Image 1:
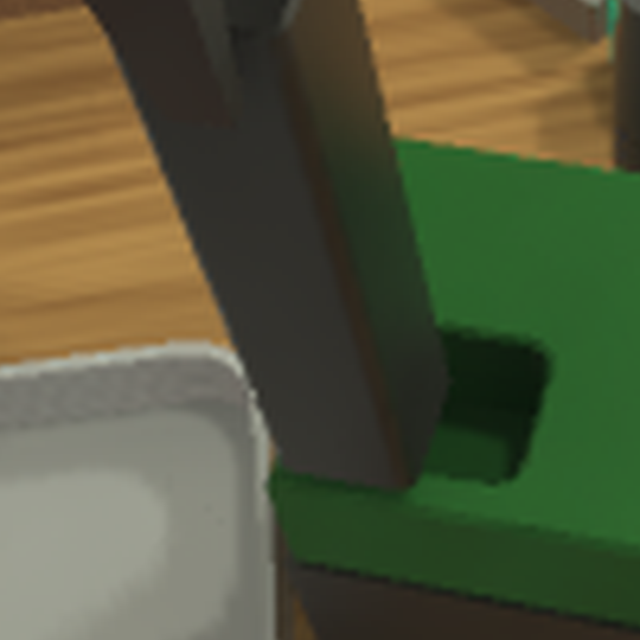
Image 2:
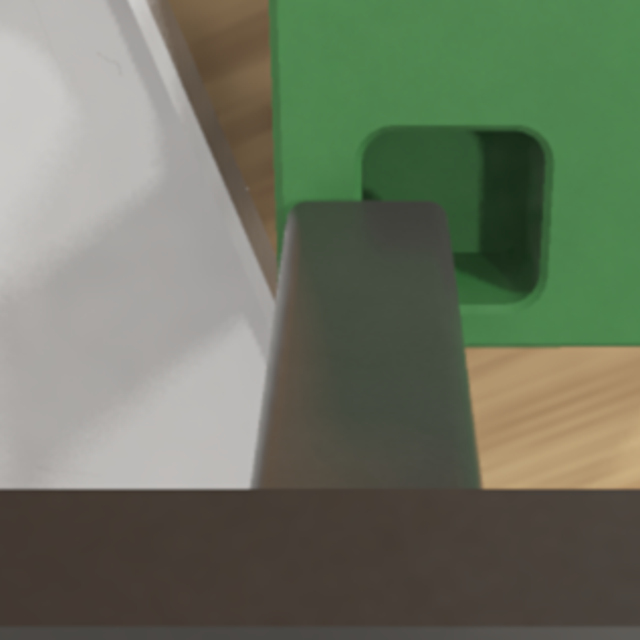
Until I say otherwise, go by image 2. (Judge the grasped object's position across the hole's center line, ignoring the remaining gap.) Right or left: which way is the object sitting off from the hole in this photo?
left

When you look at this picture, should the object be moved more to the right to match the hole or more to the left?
right

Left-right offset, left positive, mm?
11.9 mm

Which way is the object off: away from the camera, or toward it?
away

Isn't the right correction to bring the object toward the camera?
Yes

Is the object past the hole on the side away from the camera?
Yes
